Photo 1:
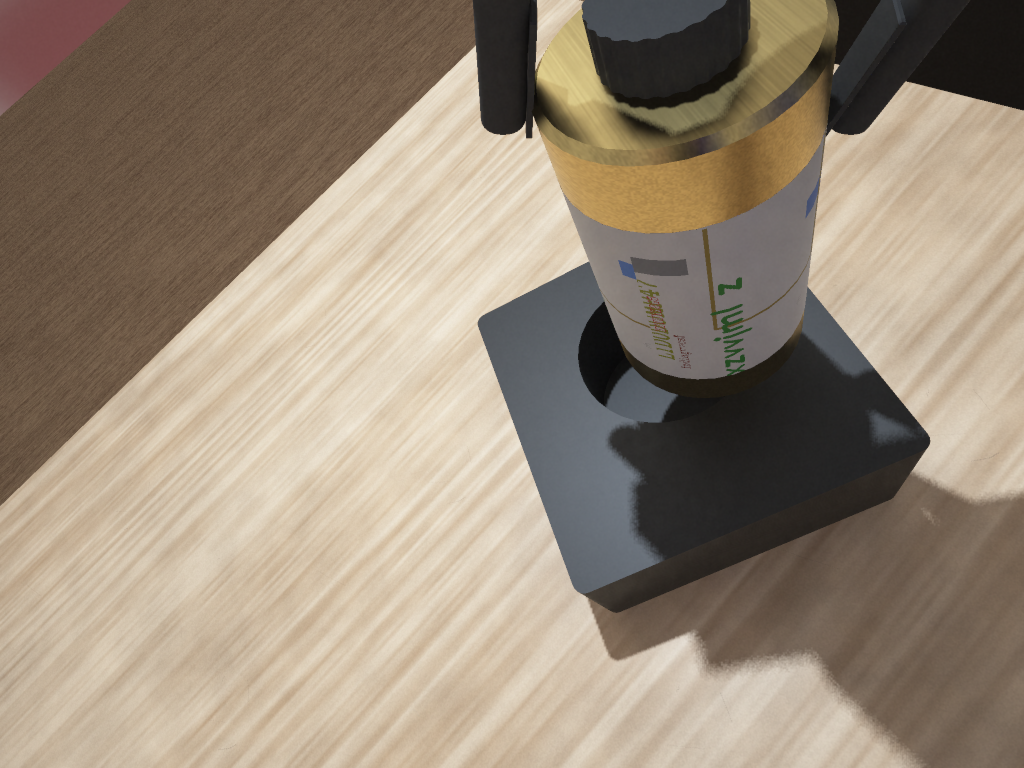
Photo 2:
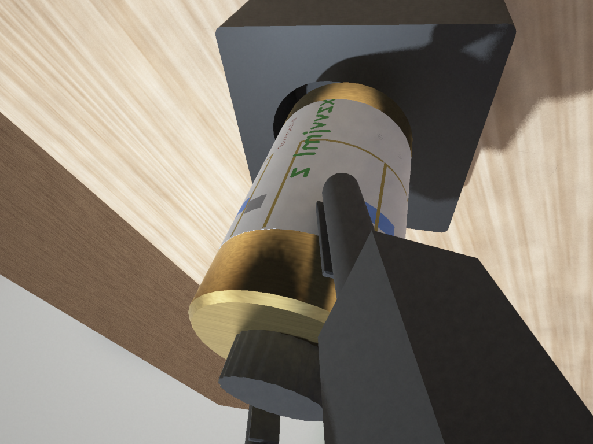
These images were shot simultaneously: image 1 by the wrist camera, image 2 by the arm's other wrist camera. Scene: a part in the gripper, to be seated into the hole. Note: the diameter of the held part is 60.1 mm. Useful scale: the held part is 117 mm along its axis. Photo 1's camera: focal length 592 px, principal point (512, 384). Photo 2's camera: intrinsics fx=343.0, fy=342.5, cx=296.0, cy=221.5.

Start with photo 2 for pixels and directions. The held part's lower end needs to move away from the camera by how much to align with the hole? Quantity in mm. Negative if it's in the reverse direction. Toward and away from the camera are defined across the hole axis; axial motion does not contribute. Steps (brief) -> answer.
Photo 2: leading end at (346, 141), hole at (329, 138)
Photo 1: leading end at (706, 322), hole at (659, 345)
Let g be the gap along the axis, d the offset away from photo 2's camera, and s the offset to the right in photo 2
s ≈ 8.9 mm
In photo 2 it looks -1.3 mm out along the axis: 0.58 g + 0.81 d - 0.03 s = -1.3
In photo 1 it looks 17.3 mm across the axis (right is positive): -1.0 d - 0.06 s = 17.3
Solving: g = 23.1 mm, d = -17.8 mm
So: 17.8
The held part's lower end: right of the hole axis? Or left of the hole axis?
right
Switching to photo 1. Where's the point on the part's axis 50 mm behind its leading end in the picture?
(694, 227)
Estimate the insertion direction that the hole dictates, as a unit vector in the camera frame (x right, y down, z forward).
[0.34, 0.44, 0.83]
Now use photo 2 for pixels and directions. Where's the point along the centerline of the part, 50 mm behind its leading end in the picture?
(325, 215)
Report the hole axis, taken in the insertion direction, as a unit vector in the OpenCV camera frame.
[0.26, -0.72, 0.64]
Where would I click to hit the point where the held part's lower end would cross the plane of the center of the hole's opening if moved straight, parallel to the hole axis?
(353, 116)
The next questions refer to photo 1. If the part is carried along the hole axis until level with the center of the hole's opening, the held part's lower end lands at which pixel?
(711, 354)
